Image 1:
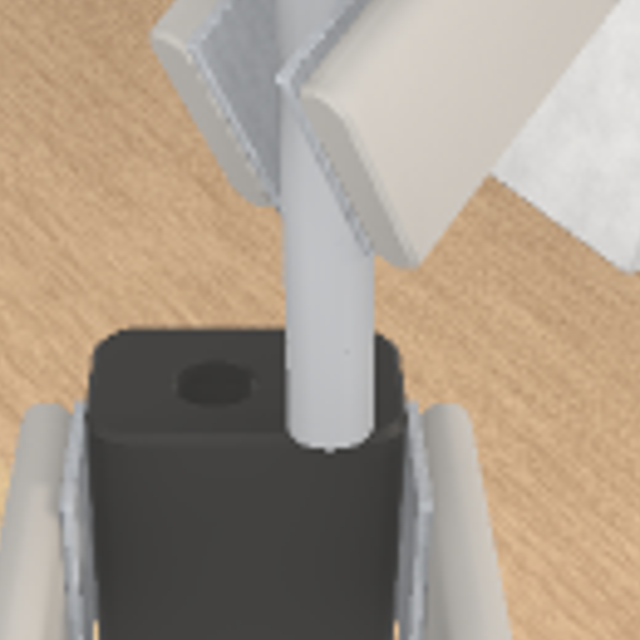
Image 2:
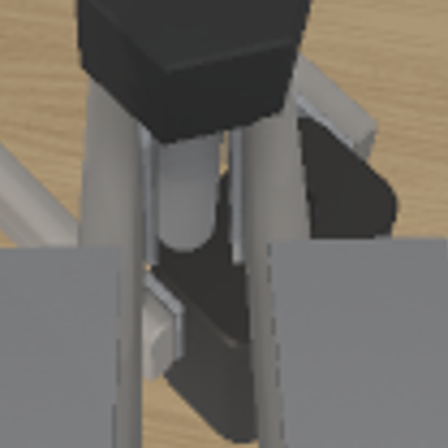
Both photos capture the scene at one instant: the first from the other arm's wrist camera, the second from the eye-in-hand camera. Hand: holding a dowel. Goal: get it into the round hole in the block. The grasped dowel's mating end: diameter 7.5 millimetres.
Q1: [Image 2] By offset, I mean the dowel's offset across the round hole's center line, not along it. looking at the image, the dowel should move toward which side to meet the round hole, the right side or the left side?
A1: the right side
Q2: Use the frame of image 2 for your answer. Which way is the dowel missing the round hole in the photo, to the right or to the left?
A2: It's missing it to the left.
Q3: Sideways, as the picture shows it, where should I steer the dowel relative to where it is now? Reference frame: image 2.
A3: Further right
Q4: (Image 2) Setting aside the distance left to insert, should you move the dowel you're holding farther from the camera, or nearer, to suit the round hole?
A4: Farther
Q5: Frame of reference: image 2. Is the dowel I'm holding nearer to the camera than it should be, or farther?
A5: It's nearer than it should be.
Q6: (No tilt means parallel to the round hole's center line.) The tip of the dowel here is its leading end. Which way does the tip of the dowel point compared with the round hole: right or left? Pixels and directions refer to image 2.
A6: Left
